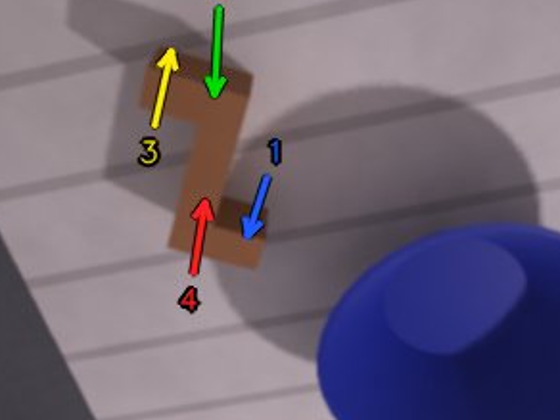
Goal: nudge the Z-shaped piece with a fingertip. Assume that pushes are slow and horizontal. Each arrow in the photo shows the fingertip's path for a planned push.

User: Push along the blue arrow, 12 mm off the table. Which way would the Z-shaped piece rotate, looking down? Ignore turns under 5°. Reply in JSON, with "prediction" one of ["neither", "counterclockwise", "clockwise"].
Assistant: {"prediction": "clockwise"}
